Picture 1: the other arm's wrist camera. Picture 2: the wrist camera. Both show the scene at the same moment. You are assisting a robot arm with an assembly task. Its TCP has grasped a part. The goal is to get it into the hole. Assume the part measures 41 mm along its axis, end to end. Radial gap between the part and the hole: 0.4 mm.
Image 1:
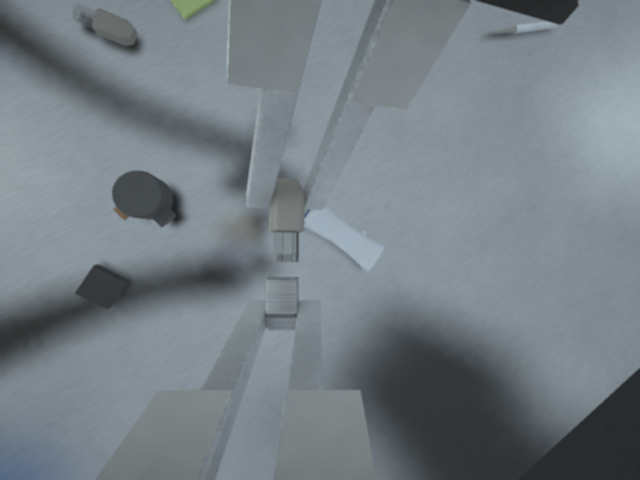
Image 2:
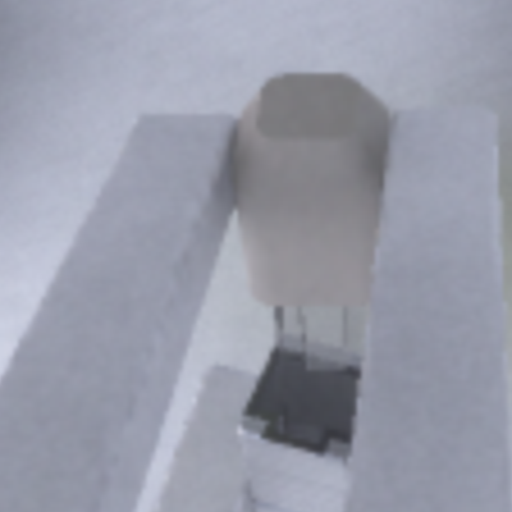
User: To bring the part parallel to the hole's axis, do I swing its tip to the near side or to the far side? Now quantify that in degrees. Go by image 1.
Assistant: 0°
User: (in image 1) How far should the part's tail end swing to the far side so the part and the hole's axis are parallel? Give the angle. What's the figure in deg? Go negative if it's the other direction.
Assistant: 0
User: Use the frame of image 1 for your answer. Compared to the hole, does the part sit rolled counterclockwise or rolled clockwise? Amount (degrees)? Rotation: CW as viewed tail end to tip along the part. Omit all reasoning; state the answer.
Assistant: counterclockwise, 18°
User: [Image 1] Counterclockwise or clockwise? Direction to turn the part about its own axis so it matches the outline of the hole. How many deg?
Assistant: clockwise, 18°
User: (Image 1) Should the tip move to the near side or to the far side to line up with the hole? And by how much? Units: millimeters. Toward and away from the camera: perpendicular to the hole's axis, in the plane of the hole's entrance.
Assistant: near side, 4.4 mm
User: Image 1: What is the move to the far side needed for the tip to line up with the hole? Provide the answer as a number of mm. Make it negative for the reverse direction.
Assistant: -4.4
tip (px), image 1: (285, 261)
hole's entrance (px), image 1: (283, 277)
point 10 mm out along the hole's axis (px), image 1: (283, 257)
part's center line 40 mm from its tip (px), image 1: (287, 182)
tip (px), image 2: (330, 329)
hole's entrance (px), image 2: (314, 394)
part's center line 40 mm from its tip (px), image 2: (309, 113)
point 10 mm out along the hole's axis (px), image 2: (308, 349)
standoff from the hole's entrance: 7.7 mm
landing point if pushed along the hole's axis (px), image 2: (333, 364)
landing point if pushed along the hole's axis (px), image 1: (285, 277)
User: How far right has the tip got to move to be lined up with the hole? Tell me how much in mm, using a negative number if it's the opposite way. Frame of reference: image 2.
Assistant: -2.8
